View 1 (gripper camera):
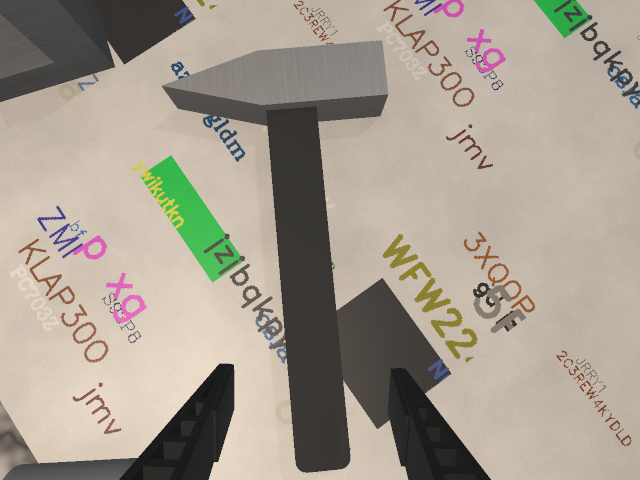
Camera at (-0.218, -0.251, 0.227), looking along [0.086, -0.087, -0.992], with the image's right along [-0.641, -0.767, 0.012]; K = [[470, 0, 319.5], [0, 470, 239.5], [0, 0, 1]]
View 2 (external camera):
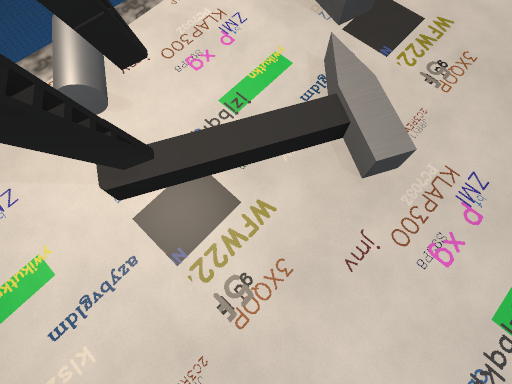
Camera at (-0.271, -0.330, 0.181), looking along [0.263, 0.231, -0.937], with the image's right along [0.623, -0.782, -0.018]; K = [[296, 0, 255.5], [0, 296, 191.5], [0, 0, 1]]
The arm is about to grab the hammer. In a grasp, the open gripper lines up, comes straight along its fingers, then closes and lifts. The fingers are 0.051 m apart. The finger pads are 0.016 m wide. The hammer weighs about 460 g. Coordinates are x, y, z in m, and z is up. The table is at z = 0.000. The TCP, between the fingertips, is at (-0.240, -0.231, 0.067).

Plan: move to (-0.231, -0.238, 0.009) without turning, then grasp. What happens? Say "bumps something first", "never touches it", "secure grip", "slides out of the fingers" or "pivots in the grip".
pivots in the grip

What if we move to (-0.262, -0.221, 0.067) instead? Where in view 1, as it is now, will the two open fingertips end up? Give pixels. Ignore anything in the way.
(250, 460) and (407, 463)

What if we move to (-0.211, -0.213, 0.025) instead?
(174, 341) and (295, 344)

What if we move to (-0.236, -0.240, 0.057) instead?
(252, 354) and (396, 358)
